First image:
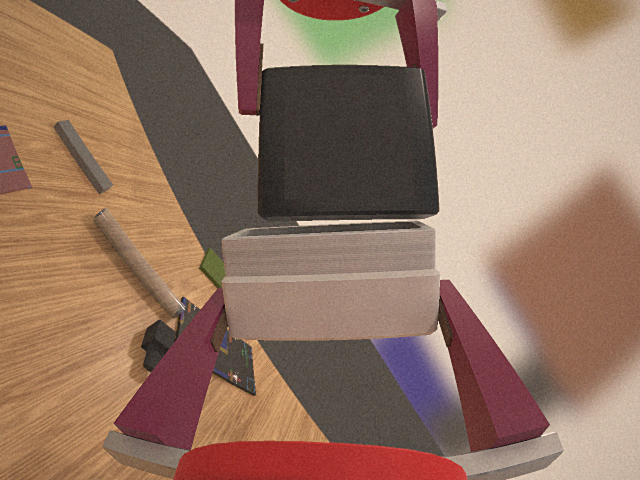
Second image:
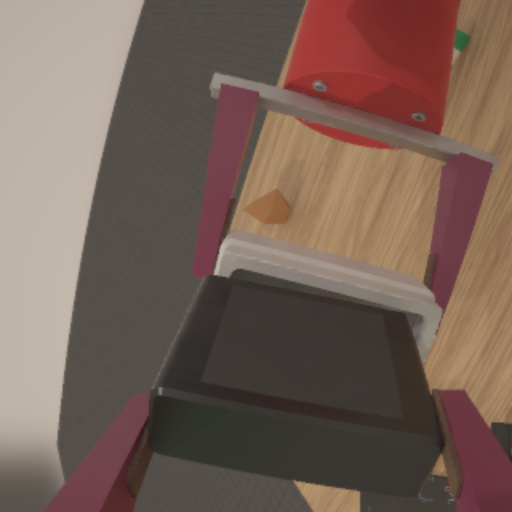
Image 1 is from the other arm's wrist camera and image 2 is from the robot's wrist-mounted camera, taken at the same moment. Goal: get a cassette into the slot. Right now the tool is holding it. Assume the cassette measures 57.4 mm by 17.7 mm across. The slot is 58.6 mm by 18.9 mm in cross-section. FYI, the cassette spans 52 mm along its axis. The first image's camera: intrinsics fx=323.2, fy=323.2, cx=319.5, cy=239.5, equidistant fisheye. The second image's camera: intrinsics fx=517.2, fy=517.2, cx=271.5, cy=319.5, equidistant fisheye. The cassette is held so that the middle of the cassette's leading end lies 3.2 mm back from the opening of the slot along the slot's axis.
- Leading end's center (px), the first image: x=348, y=217
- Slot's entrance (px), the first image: x=328, y=228
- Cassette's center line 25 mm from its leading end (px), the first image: x=346, y=144
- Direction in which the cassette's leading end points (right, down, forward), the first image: [0.02, 1.00, -0.04]
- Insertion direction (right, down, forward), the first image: [0.06, 0.99, 0.16]
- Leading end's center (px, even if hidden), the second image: x=302, y=319
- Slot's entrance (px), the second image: x=325, y=323
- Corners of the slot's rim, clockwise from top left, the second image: x=231, y=266, x=430, y=317, x=409, y=375, x=216, y=329
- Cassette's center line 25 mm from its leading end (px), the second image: x=299, y=371
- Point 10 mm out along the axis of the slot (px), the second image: x=328, y=335
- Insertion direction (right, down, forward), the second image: [0.01, -0.32, 0.95]
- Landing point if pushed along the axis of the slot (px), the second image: x=301, y=316
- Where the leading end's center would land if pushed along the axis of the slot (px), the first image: x=349, y=227
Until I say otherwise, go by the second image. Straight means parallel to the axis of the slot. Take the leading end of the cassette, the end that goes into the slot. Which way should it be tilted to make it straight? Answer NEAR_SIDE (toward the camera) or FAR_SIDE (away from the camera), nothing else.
FAR_SIDE
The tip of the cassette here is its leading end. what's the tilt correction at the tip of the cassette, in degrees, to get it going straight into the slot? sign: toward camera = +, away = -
-10°
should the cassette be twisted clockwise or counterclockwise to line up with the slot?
clockwise
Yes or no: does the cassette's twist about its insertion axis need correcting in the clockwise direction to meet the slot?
Yes
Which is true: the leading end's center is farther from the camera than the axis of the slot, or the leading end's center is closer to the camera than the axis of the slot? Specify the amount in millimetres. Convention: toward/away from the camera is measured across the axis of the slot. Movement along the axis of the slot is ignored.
3.5 mm closer
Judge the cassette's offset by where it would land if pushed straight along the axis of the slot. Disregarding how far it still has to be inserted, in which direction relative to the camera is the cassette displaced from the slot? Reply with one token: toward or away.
toward
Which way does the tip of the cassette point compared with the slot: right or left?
Right
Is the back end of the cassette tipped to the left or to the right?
left
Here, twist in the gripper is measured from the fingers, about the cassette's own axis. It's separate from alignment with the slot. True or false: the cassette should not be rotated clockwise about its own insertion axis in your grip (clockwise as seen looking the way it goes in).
True
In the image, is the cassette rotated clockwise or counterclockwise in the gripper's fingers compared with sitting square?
clockwise
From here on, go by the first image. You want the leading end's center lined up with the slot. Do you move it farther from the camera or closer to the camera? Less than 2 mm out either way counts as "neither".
neither
